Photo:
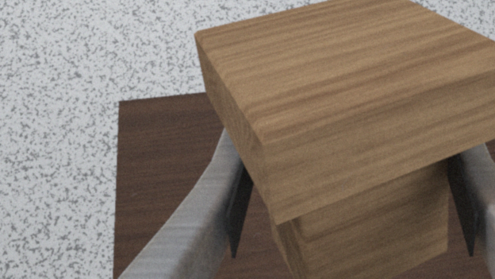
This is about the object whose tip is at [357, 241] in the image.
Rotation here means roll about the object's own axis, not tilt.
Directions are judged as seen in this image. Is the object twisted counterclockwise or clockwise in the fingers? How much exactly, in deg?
Counterclockwise, 27 degrees

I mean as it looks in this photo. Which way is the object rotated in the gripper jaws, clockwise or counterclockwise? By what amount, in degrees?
Counterclockwise, 27 degrees

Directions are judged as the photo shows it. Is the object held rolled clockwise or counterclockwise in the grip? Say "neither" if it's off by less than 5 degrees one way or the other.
Counterclockwise
